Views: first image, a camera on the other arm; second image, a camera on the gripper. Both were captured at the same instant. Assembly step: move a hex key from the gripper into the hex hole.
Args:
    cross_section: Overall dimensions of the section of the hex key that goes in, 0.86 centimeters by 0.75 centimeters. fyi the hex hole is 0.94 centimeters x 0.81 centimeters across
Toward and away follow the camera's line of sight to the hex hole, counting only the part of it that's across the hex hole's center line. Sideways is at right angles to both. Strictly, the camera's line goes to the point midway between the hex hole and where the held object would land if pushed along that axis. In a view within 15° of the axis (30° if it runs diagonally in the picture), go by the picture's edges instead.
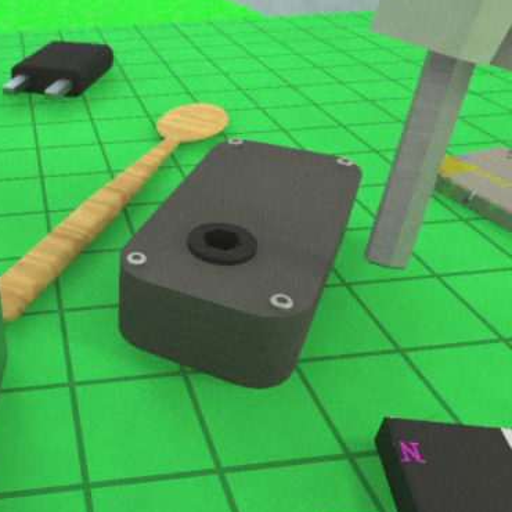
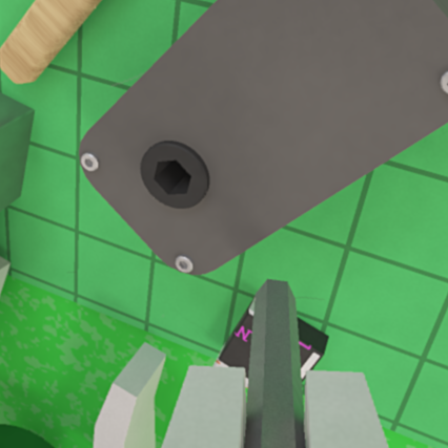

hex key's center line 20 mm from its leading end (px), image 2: [275, 344]
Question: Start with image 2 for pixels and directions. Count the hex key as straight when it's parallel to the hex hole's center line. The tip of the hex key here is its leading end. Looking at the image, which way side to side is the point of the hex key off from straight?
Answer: Left
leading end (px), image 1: [383, 264]
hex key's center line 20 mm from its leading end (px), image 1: [414, 167]
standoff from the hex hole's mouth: 3 mm
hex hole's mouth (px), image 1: [222, 239]
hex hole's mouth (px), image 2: [172, 177]
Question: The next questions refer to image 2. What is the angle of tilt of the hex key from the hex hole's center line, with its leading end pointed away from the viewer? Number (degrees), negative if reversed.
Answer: 20.8
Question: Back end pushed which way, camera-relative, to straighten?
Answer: Away from the camera.
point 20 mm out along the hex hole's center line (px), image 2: [126, 227]
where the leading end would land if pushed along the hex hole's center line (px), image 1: [379, 276]
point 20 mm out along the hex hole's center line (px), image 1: [234, 160]
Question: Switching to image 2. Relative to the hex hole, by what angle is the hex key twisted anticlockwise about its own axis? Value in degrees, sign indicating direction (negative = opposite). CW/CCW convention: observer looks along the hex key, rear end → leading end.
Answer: -17.5
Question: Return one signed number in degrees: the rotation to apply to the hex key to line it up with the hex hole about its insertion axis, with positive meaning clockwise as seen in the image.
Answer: -17.5
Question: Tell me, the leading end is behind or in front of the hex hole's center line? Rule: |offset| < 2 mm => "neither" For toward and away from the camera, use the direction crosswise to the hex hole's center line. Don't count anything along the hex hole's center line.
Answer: behind
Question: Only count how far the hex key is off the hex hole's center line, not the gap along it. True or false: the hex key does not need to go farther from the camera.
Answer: True
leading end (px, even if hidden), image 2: [275, 295]
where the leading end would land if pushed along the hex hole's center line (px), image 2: [279, 286]
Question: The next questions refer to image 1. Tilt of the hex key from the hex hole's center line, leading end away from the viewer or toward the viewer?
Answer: toward
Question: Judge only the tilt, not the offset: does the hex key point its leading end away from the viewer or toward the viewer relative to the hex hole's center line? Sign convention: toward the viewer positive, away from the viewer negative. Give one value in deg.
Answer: 21.6
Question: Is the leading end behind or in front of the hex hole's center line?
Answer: in front
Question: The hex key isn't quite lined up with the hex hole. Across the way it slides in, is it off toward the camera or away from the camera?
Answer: toward
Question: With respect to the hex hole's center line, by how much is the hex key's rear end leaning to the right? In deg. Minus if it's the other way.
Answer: 1.4
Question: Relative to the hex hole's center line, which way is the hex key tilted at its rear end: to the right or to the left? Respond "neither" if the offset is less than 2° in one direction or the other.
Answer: neither
